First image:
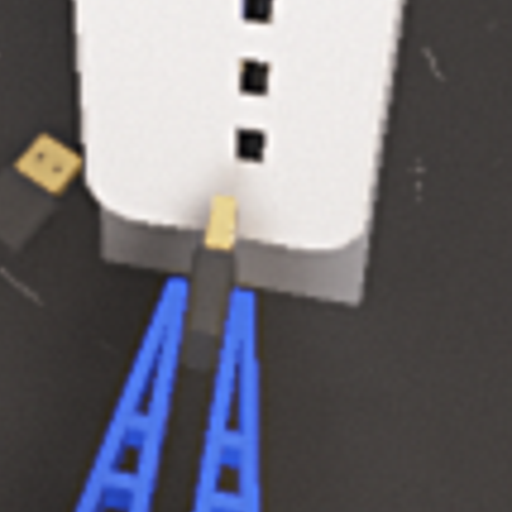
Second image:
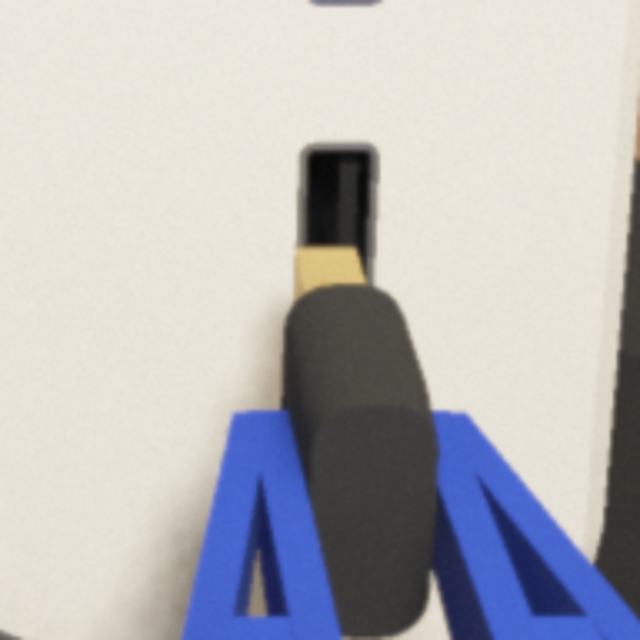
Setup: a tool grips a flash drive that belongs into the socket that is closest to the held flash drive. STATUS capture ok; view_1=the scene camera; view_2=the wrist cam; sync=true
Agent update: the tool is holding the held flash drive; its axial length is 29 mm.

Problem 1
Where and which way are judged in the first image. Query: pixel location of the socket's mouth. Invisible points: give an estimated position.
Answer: (250,145)
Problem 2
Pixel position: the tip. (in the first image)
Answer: (225,210)
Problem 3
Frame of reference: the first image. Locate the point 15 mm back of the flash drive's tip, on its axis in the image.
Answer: (213,280)
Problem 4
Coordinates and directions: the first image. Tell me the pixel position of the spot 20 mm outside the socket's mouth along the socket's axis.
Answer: (234,236)
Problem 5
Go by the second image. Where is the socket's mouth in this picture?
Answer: (336,223)
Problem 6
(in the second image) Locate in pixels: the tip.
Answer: (321,321)
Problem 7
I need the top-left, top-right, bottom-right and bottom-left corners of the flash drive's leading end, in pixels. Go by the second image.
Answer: (294,246), (355,246), (348,394), (288,394)
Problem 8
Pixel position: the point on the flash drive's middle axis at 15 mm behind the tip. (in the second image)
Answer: (345,416)
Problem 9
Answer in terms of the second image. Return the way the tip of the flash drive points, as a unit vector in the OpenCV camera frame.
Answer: [0.00, -0.35, 0.94]
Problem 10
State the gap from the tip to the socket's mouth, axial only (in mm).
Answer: 13.9
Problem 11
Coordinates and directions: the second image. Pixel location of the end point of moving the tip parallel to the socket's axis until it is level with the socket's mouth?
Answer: (303,245)
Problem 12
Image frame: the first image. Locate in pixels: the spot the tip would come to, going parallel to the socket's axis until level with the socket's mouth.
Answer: (236,147)
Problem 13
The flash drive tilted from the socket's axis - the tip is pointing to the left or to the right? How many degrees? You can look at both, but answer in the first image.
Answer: 0 deg
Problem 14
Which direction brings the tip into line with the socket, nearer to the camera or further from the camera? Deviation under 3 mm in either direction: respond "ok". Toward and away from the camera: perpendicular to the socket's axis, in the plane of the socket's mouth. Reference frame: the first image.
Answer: ok
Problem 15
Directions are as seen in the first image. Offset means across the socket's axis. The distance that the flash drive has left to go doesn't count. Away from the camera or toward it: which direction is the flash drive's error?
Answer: Away from the camera.
